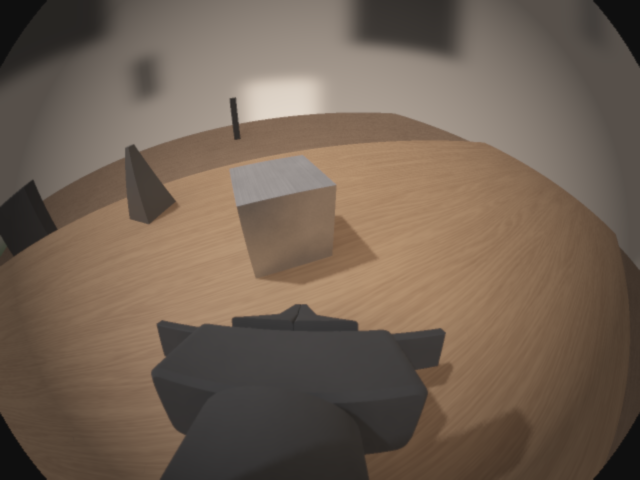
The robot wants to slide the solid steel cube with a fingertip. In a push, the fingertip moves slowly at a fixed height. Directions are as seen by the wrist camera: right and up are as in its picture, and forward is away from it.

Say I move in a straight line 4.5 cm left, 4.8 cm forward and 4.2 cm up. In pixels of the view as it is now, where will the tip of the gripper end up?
(251, 243)

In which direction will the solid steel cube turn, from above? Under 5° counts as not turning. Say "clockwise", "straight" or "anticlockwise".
clockwise

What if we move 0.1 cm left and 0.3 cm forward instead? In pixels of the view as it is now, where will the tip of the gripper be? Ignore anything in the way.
(299, 313)

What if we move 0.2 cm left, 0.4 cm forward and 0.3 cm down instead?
(298, 317)
